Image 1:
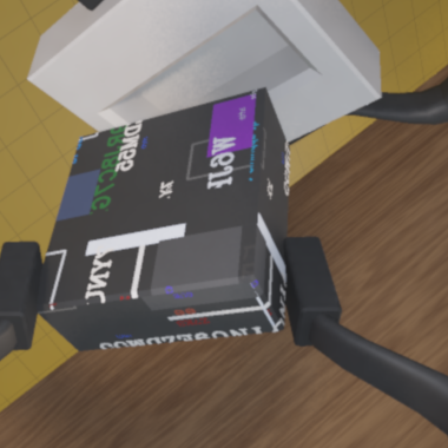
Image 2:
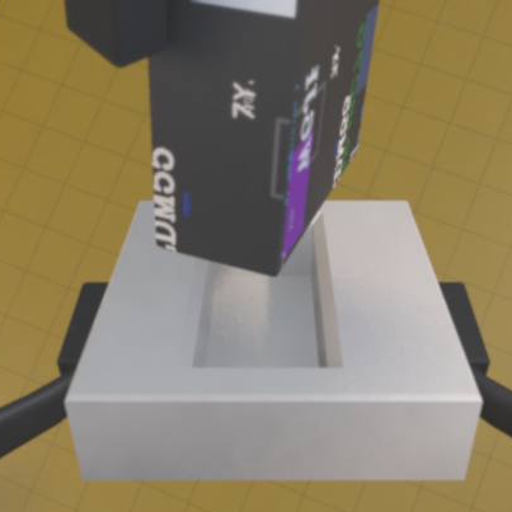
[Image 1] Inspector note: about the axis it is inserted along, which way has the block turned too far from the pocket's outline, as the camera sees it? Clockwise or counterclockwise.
clockwise

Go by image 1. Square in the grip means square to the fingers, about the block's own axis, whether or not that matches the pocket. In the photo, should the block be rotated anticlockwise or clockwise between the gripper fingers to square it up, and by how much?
It should be rotated 24.3° clockwise between the fingers.

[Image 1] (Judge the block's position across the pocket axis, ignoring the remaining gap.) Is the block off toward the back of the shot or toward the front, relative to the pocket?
Toward the back

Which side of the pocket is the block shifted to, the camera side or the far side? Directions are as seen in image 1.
The far side, 1.3 mm.

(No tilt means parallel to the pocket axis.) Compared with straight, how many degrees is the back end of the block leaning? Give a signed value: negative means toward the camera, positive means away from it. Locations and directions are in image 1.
-5.2°

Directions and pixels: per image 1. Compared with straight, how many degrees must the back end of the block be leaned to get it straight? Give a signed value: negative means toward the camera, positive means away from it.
+5.2°

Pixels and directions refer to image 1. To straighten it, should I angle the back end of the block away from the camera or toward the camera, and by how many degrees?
Away from the camera, 5.2 degrees

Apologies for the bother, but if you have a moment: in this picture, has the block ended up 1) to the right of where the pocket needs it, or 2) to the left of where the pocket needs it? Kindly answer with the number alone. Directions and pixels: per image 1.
2
